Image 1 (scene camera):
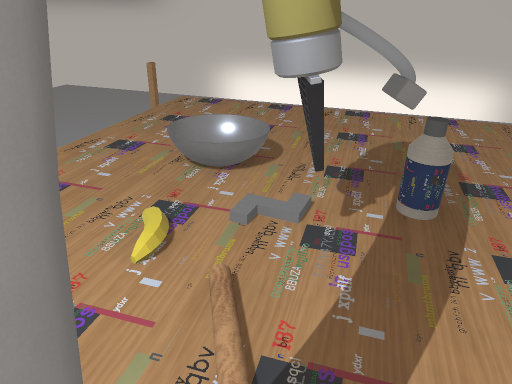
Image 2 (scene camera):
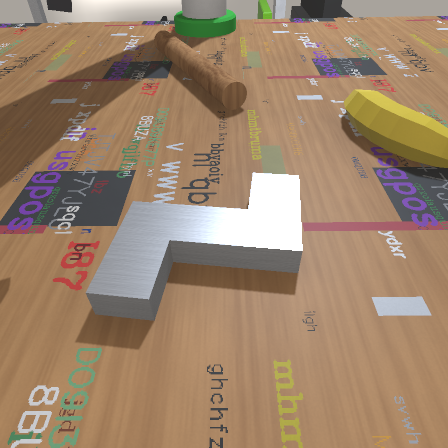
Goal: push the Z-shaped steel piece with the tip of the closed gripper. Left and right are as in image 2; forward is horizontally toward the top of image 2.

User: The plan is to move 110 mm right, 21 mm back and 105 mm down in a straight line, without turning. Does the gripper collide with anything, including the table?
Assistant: Yes.
